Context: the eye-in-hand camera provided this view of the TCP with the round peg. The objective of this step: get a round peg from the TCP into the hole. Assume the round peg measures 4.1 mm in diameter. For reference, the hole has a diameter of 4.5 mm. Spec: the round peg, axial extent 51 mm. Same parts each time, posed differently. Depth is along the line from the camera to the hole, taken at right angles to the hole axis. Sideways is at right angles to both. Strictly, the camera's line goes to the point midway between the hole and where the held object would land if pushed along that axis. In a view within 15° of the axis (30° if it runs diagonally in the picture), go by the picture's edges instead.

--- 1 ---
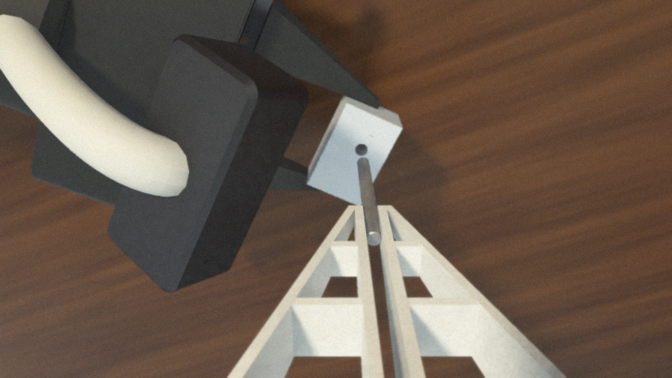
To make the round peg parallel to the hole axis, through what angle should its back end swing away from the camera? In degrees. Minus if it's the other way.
0
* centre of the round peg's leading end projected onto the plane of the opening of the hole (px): (361, 149)

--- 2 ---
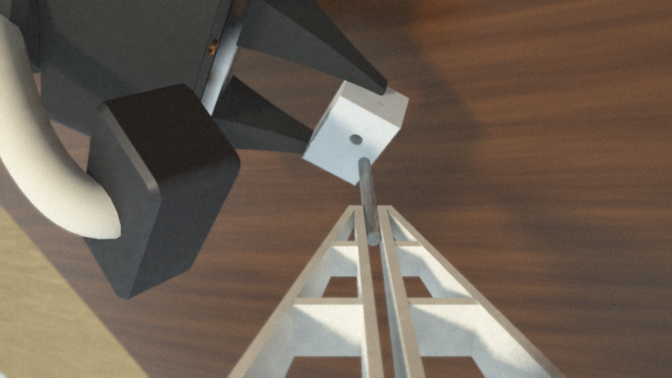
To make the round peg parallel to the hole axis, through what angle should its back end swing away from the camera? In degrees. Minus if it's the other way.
+26
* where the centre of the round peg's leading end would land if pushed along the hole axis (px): (366, 155)

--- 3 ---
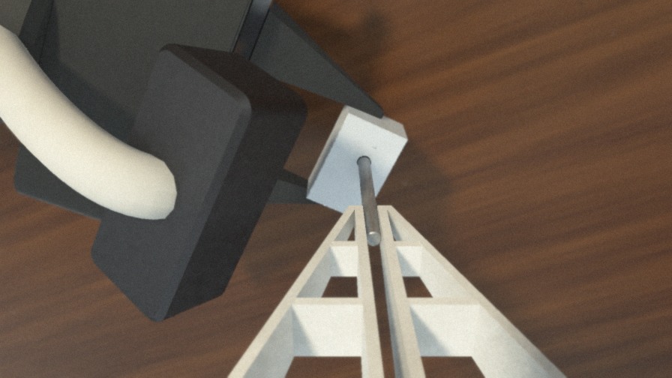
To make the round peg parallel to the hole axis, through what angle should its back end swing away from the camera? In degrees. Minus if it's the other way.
0
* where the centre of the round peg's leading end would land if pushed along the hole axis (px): (364, 162)

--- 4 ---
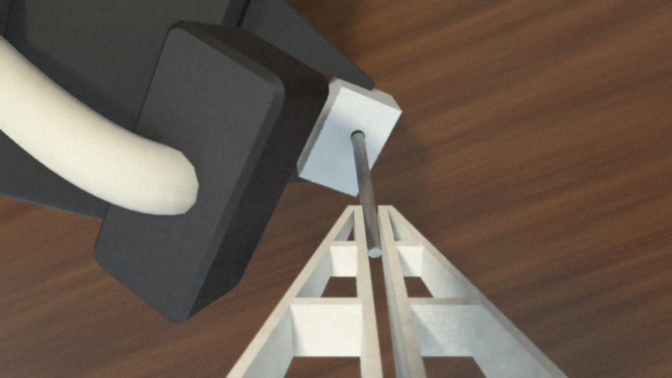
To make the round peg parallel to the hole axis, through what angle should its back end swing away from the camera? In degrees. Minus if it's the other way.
-10
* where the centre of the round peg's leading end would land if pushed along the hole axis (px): (357, 136)

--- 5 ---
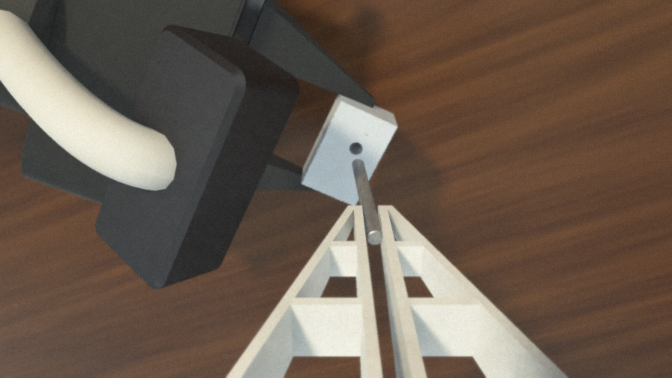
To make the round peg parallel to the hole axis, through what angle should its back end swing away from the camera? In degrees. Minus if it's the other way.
0
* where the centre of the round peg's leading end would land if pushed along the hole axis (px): (356, 154)

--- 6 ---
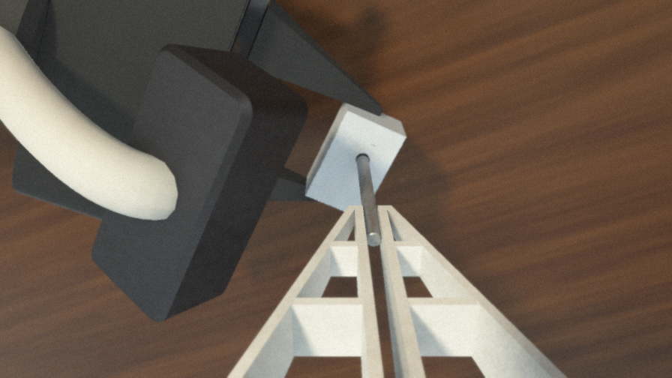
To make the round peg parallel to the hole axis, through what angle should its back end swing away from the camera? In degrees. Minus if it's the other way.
0
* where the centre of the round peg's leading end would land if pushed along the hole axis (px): (362, 160)

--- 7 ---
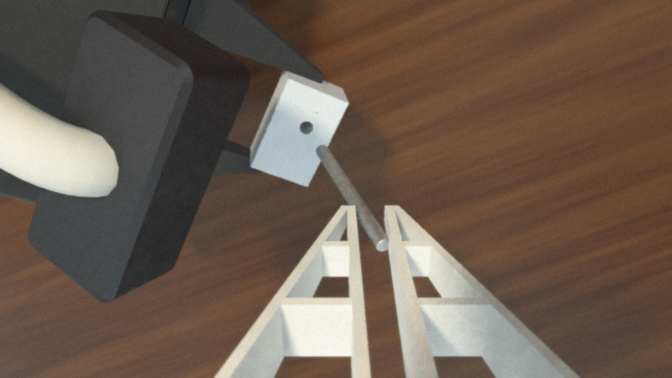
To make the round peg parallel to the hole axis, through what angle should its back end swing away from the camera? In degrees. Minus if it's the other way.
-8
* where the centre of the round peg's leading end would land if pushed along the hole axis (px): (318, 139)

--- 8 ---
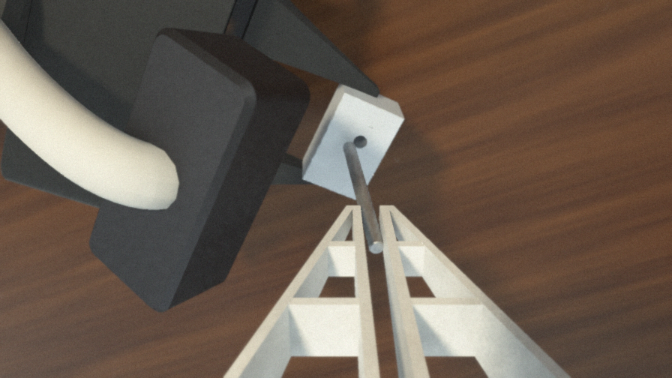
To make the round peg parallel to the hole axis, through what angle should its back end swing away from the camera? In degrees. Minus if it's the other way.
-8
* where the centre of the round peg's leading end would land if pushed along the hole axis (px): (348, 144)
